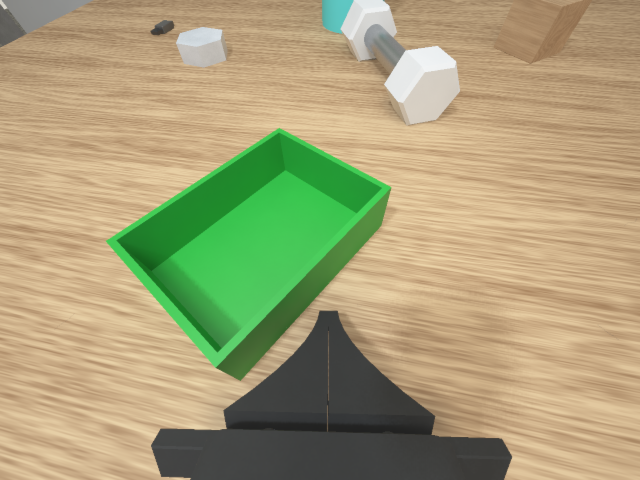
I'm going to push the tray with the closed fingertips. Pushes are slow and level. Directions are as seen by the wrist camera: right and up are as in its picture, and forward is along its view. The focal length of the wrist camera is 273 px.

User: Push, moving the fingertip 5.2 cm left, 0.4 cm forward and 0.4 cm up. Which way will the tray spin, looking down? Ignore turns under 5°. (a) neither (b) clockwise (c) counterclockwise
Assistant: b

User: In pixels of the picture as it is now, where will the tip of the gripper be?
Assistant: [234, 314]

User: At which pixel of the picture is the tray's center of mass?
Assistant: [264, 237]

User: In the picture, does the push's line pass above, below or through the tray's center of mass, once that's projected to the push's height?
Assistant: Below it

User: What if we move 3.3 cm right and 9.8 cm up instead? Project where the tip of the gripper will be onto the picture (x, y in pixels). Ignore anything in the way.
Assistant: [390, 140]

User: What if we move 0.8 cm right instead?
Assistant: [343, 322]
